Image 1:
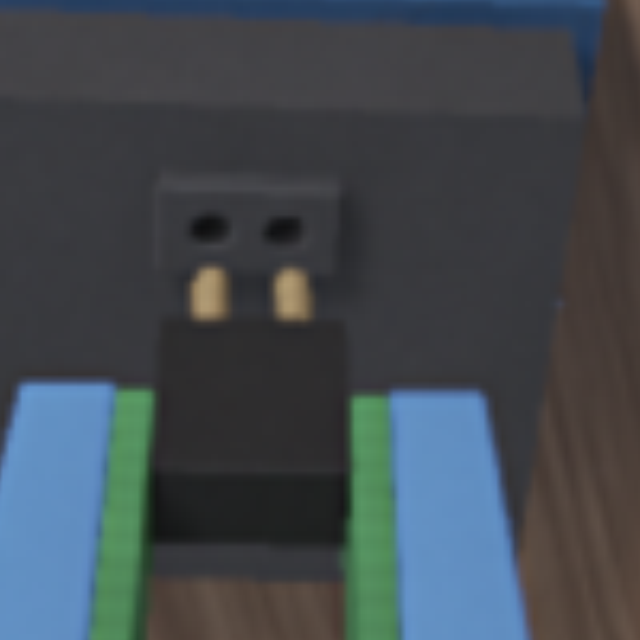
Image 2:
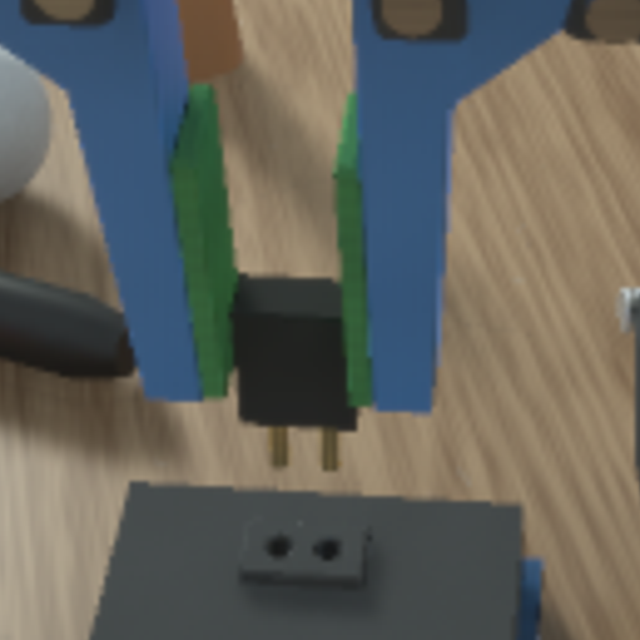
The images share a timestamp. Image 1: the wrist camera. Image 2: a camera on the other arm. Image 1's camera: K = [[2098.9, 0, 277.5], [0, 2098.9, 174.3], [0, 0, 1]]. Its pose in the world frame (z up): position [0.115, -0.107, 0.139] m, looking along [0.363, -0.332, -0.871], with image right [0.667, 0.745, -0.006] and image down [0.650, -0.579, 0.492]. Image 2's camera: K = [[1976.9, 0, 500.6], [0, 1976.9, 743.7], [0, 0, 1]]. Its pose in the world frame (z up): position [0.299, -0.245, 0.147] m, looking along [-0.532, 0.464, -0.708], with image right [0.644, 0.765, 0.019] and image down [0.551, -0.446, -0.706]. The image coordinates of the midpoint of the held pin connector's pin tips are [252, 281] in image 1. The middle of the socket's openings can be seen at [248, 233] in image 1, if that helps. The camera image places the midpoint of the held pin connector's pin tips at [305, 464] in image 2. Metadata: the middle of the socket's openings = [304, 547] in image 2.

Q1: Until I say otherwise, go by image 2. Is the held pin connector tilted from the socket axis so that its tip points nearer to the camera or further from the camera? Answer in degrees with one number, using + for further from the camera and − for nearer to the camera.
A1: -2.2

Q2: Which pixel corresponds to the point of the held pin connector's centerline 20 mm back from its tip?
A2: [294, 301]

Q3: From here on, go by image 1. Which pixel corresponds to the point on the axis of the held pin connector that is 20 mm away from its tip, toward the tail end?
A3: [251, 501]

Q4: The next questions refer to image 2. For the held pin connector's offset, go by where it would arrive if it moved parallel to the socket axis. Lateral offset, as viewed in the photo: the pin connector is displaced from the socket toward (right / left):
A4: Right

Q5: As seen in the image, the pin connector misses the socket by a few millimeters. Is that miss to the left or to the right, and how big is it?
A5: To the right, 1.0 mm

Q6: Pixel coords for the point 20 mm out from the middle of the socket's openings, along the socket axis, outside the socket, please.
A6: [289, 402]

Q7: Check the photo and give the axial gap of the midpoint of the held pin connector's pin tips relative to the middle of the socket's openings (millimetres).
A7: 8.8 mm

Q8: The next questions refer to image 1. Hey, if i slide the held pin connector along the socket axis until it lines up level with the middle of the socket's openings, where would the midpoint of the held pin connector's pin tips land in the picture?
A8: [255, 197]

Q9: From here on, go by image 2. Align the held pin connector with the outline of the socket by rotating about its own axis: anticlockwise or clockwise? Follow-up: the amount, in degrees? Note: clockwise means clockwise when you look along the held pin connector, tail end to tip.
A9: Clockwise, 0.5 deg

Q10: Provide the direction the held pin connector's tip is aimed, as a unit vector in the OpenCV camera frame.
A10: [-0.03, 0.64, 0.77]

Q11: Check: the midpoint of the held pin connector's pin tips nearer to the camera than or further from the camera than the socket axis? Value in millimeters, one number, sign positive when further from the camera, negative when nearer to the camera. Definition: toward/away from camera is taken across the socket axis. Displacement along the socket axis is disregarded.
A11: +3.0

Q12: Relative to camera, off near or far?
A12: Far

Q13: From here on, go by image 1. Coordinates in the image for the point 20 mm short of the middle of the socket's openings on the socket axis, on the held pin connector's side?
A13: [241, 441]

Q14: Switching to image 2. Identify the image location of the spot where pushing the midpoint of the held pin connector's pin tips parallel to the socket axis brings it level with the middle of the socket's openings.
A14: [311, 525]

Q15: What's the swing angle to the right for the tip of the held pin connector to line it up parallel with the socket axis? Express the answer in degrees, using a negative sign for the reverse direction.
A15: +1.3

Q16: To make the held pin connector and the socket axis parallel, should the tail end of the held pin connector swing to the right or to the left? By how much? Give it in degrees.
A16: Left, 1.3 deg
